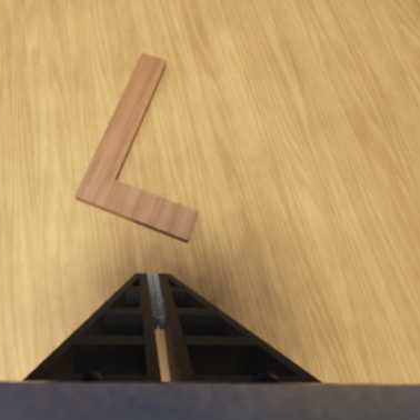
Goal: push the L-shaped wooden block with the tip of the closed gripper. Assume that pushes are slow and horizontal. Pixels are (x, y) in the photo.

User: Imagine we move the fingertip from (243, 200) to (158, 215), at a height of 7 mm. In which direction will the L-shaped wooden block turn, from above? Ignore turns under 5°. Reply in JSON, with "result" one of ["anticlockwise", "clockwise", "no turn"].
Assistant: {"result": "clockwise"}

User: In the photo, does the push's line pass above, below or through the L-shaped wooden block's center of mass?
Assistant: Below it

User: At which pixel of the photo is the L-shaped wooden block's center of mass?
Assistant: (132, 151)

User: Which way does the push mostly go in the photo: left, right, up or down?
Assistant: left
